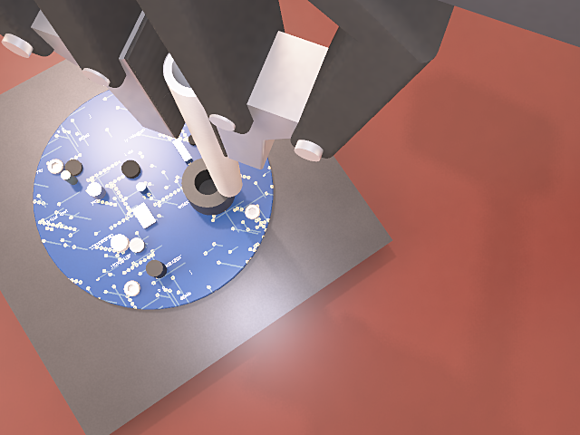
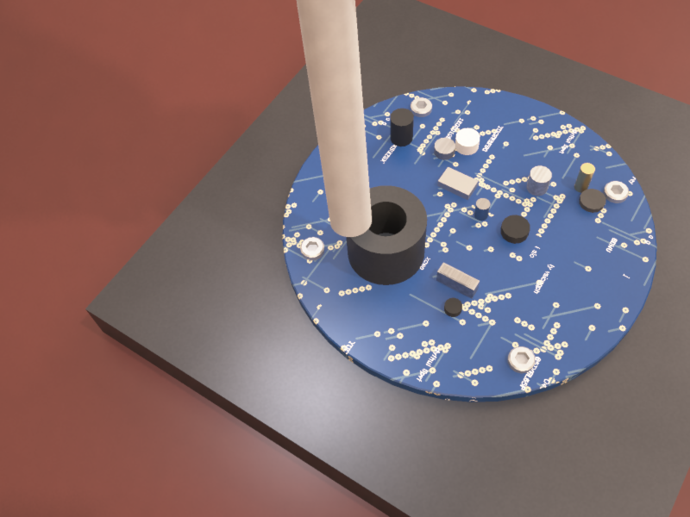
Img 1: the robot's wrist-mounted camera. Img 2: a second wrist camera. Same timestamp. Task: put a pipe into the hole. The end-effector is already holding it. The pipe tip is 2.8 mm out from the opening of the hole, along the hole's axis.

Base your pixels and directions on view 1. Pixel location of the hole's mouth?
(207, 182)
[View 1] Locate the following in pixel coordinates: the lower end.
(229, 184)
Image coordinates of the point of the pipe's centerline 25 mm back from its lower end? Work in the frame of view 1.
(224, 169)
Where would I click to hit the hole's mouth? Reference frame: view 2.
(385, 218)
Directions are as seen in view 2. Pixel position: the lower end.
(350, 220)
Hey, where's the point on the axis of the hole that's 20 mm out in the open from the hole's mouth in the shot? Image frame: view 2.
(385, 168)
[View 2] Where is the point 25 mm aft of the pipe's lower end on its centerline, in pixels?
(342, 149)
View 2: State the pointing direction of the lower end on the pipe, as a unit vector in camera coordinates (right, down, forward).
[0.08, 0.57, 0.82]
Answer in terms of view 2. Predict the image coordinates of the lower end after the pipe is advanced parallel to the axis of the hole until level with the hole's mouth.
(351, 226)
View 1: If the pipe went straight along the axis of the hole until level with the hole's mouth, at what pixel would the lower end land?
(229, 186)
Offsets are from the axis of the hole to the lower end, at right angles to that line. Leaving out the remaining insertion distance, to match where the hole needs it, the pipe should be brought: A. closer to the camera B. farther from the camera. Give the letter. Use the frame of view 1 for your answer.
B
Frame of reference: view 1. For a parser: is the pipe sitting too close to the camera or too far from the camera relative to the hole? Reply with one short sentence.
It is too close to the camera.
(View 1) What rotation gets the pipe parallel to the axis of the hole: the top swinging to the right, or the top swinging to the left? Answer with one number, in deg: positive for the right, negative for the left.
1
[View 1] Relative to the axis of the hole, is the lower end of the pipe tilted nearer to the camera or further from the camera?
Further
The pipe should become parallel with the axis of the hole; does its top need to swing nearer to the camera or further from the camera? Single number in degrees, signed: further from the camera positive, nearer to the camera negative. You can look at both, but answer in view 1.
4
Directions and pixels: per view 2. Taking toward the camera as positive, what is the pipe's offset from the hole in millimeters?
1.9 mm
